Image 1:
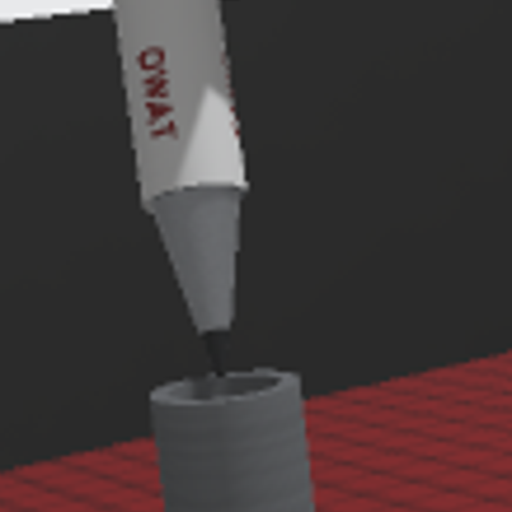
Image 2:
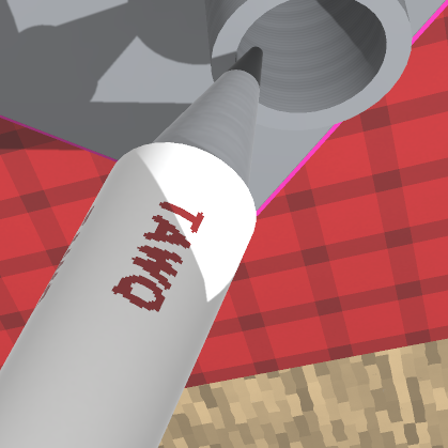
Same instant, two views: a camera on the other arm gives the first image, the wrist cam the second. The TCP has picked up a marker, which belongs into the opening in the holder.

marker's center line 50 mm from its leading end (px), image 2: (123, 317)
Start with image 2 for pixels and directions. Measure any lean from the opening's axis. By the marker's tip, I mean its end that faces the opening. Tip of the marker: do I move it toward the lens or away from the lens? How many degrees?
Toward the lens, 8°
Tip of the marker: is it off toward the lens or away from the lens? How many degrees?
Away from the lens, 8°
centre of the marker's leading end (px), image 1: (221, 376)
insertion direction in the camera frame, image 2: [0.06, -0.79, 0.60]
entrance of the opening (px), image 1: (224, 387)
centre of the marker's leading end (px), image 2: (256, 52)
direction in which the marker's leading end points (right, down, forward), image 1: [0.14, 0.99, -0.10]
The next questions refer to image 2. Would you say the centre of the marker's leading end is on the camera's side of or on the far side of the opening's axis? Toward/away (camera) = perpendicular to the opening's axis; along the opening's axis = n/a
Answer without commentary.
camera's side
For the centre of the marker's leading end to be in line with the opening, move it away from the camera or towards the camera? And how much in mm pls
away, 3 mm
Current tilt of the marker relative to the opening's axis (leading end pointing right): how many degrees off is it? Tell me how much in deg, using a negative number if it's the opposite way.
20
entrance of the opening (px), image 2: (310, 56)
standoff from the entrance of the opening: 0 mm
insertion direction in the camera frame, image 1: [0.12, 0.96, 0.27]
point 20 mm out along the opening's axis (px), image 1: (209, 266)
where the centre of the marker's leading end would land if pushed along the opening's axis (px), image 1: (221, 379)
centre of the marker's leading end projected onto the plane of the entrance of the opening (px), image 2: (255, 50)
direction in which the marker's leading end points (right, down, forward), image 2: [0.42, -0.71, 0.56]
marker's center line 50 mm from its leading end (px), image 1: (179, 91)
